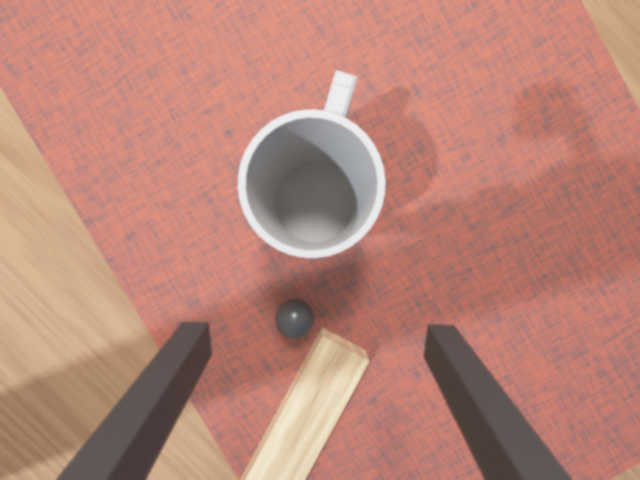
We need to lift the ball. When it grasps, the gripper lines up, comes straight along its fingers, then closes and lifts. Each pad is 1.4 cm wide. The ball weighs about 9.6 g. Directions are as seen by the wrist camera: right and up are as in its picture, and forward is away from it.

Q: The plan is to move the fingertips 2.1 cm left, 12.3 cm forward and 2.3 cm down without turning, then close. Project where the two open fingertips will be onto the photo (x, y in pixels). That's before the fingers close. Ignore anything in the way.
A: (242, 314) and (343, 315)

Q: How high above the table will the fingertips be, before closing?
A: 1.2 cm

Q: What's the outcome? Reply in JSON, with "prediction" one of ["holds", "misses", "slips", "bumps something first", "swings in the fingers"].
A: {"prediction": "holds"}
